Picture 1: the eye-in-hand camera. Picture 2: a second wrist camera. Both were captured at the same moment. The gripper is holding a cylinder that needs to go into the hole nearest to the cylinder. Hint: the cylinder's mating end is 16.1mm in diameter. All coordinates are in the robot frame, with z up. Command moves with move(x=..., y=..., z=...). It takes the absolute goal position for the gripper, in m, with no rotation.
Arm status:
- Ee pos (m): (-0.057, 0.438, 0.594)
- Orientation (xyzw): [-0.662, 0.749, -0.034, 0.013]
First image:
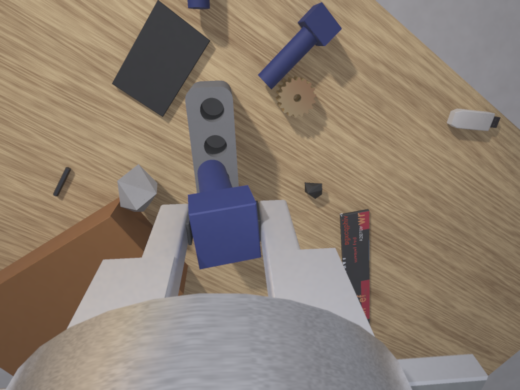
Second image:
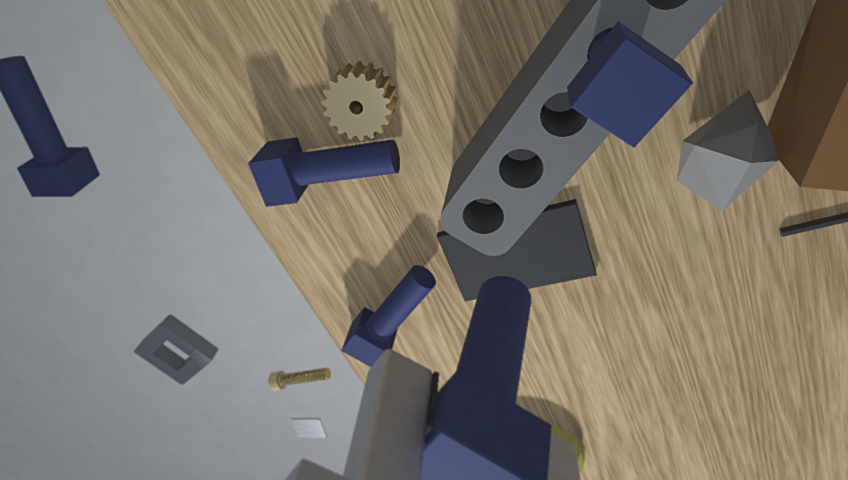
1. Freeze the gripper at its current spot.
move(x=-0.057, y=0.438, z=0.594)
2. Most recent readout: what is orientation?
[-0.662, 0.749, -0.034, 0.013]
